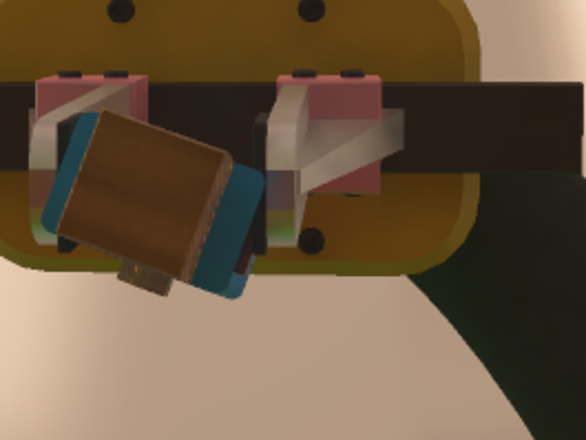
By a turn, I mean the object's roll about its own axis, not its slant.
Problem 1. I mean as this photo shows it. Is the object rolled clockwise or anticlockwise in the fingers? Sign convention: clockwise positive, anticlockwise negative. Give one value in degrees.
+20
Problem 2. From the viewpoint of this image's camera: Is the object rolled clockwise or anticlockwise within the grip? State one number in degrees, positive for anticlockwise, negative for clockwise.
-20
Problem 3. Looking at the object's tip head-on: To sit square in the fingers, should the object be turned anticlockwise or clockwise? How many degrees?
20 degrees anticlockwise
